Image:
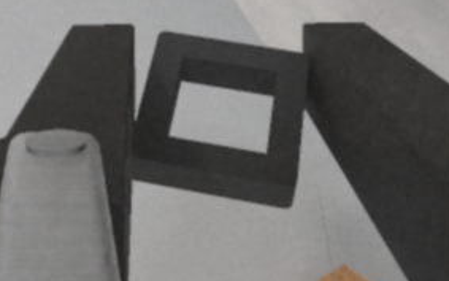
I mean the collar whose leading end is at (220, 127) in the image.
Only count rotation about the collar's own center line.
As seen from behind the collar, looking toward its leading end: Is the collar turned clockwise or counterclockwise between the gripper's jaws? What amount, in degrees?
12° clockwise
